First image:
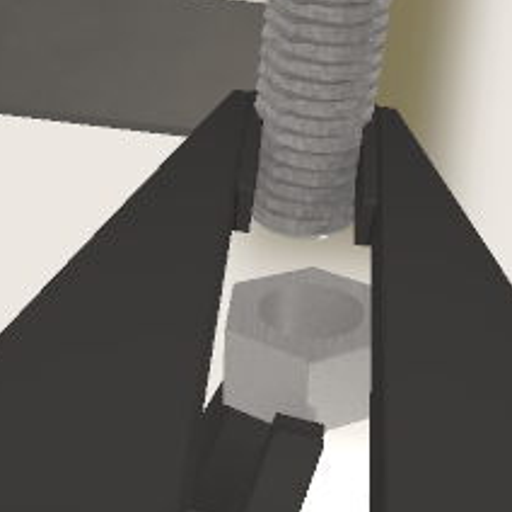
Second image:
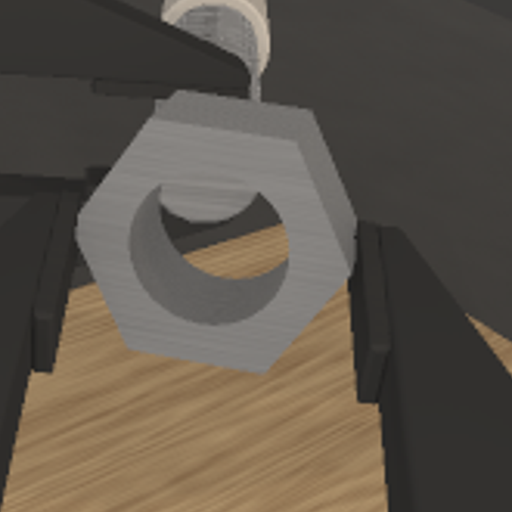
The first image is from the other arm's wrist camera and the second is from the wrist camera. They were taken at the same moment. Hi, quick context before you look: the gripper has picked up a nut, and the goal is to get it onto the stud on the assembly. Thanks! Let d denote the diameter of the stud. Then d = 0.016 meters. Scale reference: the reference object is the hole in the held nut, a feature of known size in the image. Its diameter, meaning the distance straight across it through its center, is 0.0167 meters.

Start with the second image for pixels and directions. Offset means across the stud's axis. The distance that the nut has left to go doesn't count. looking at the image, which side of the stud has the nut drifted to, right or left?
right
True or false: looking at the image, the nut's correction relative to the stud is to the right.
False
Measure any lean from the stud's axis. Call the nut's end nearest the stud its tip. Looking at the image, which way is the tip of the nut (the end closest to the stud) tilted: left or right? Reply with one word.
right
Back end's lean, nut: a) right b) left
b
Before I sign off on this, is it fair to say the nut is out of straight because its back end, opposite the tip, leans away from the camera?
No
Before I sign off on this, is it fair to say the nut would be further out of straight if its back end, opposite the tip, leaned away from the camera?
No
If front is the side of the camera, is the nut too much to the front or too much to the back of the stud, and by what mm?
Too much to the front, 4 mm.
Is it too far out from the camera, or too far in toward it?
Too far in toward the camera, 4 mm.
